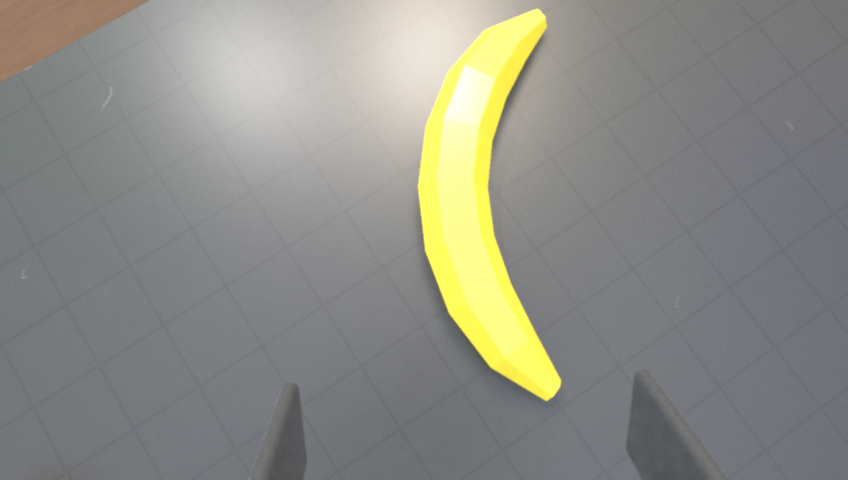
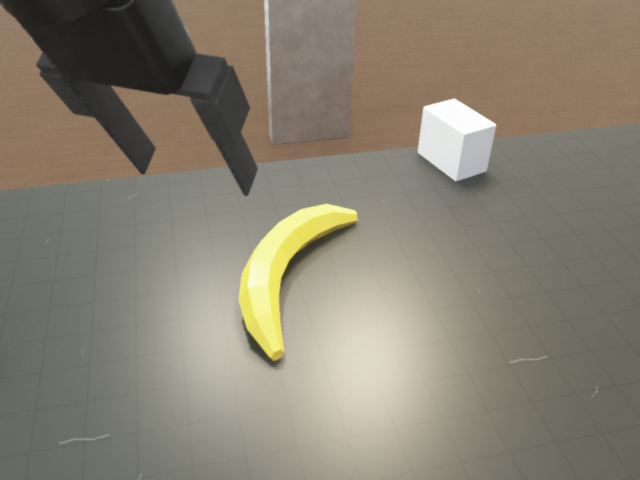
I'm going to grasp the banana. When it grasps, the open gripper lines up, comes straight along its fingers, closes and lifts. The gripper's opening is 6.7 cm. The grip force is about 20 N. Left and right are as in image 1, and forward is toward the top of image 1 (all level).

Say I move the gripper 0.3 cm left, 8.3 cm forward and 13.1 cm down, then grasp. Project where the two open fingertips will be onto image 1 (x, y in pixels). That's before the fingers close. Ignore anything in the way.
[361, 197] and [506, 192]

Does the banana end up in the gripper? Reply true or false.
true
